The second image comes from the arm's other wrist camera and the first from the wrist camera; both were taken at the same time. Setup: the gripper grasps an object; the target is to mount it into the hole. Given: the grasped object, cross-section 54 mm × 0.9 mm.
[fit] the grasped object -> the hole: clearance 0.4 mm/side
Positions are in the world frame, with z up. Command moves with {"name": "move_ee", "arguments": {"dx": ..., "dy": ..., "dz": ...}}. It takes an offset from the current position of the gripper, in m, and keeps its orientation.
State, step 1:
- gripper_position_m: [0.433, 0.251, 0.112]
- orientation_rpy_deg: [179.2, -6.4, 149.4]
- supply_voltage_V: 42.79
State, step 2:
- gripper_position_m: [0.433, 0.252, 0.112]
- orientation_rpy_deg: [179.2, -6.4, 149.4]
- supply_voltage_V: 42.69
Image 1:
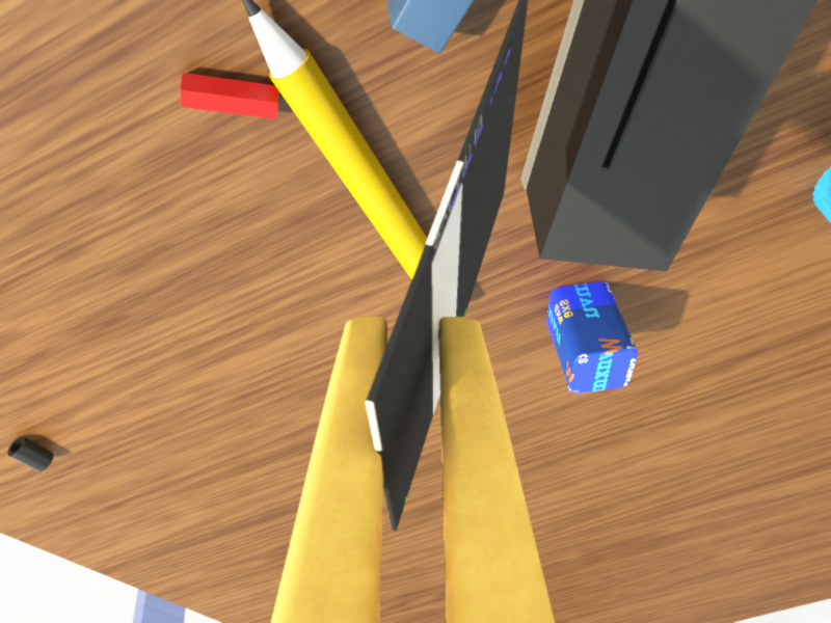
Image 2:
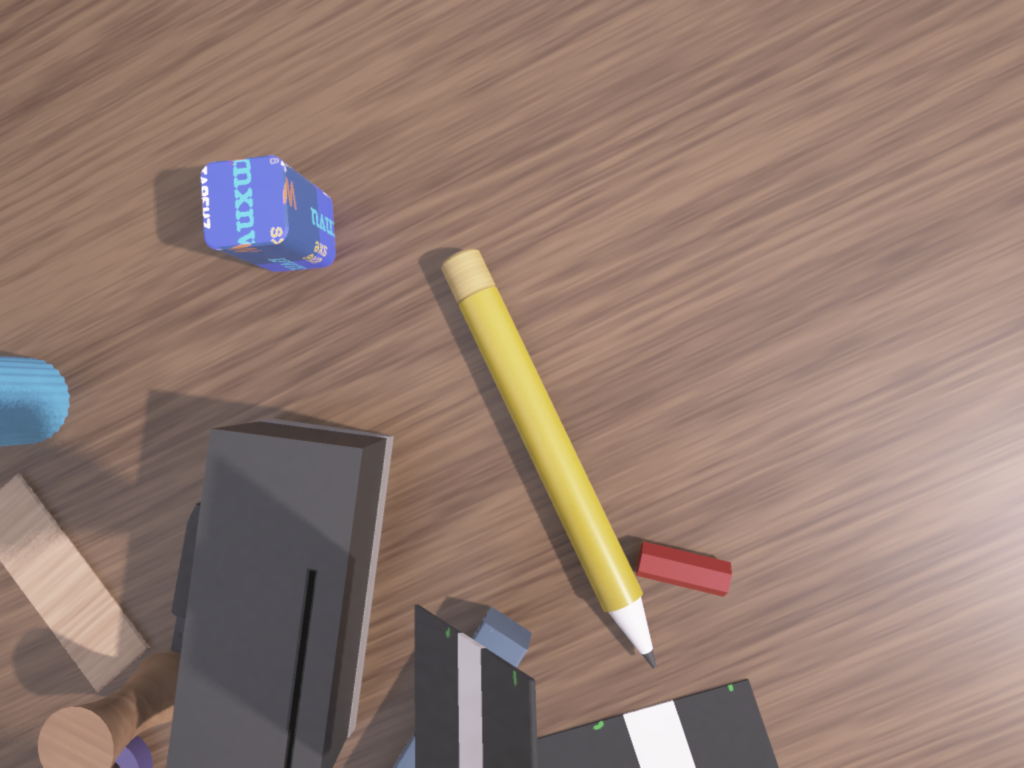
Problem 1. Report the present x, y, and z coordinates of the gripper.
[0.433, 0.252, 0.112]
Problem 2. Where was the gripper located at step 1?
[0.433, 0.251, 0.112]
